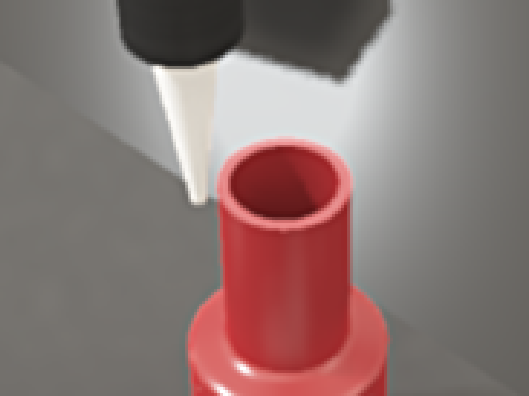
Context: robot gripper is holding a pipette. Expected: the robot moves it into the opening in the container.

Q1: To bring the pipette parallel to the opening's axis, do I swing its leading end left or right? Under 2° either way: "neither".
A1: neither
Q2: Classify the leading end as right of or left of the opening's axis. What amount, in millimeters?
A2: left, 13.7 mm
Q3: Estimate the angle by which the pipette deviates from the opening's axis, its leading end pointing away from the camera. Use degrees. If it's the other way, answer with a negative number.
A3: 2
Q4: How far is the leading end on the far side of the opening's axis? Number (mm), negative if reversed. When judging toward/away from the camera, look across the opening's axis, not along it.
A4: -13.3
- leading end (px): (199, 199)
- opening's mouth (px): (284, 182)
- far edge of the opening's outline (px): (281, 144)
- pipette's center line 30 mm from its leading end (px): (185, 54)
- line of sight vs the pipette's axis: 44°
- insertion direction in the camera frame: [-0.02, 0.71, 0.71]
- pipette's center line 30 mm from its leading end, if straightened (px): (188, 49)
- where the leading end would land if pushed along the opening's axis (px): (202, 243)
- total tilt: 3°
